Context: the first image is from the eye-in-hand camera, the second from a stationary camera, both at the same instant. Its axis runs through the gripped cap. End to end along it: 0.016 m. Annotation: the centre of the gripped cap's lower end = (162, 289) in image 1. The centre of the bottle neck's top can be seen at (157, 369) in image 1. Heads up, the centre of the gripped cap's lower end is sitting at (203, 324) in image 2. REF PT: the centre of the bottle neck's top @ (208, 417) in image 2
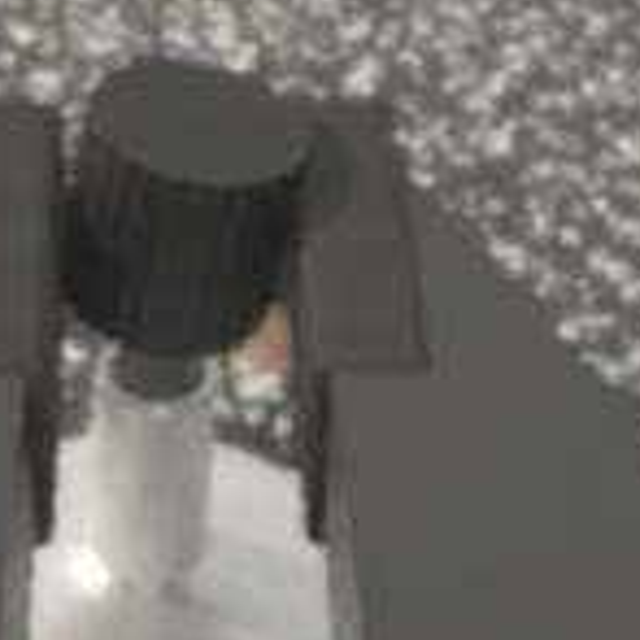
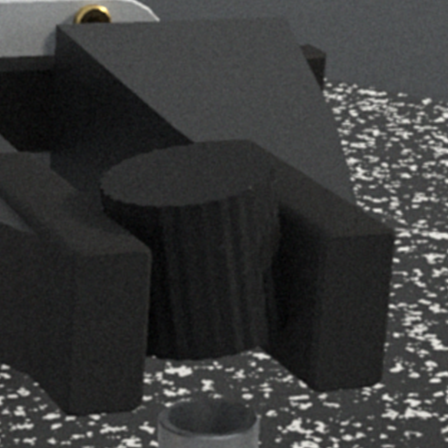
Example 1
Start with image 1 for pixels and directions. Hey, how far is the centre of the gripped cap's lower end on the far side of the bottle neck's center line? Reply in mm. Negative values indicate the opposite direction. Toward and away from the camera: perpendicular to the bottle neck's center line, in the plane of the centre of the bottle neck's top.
-2
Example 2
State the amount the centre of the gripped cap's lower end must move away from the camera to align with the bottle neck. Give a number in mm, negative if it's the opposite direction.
2
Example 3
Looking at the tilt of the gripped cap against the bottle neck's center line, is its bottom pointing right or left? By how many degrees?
7.2° left
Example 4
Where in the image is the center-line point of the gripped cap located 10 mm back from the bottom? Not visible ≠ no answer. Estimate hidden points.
(185, 184)
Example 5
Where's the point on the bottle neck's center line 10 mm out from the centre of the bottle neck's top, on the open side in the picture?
(163, 270)
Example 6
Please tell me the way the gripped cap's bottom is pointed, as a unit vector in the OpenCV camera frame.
[-0.16, 0.78, 0.60]
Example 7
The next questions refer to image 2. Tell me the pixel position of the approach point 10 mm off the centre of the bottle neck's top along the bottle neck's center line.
(209, 323)
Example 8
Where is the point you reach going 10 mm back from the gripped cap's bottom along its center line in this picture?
(192, 230)
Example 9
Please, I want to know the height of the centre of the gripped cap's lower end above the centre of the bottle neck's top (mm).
9
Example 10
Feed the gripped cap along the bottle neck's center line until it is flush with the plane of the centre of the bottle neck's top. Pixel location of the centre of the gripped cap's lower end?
(202, 411)
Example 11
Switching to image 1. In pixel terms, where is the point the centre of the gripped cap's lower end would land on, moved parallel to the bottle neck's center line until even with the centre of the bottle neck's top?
(157, 382)
